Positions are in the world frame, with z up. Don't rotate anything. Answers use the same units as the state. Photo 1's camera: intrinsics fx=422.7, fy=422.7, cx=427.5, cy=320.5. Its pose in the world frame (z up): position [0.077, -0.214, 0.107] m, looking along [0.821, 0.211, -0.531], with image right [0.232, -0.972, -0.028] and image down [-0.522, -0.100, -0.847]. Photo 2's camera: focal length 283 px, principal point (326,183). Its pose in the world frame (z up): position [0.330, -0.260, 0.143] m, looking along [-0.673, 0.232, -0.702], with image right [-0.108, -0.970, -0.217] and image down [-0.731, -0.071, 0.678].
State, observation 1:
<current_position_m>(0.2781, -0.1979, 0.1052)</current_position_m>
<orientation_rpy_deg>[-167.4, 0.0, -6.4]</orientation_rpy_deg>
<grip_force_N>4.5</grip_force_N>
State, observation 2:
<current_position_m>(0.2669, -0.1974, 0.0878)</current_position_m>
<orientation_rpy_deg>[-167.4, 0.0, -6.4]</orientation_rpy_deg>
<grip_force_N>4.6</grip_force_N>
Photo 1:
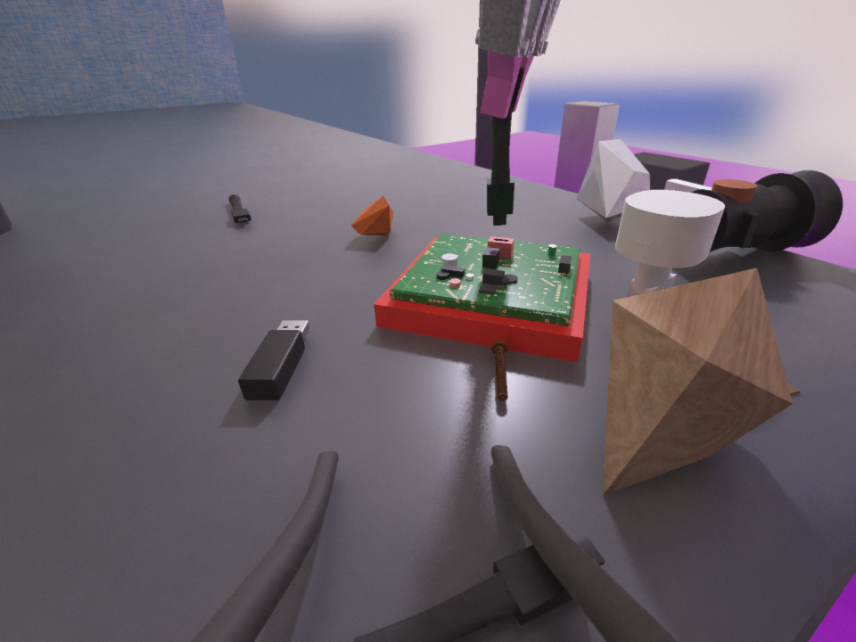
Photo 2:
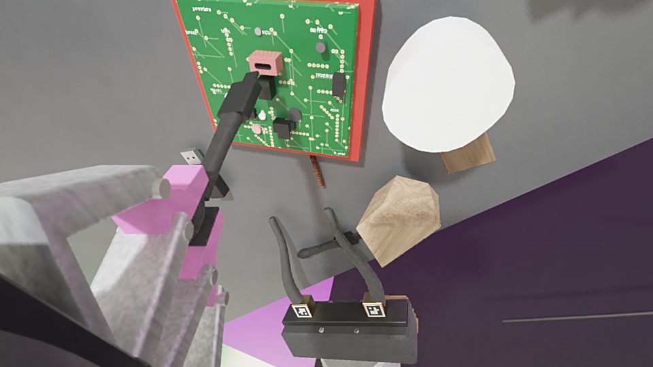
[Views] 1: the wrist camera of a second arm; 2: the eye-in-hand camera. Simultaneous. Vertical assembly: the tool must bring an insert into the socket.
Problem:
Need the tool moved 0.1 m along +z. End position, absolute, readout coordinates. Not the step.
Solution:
(0.2669, -0.1974, 0.1878)
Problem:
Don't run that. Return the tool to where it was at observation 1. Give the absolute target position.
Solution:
(0.2781, -0.1979, 0.1052)
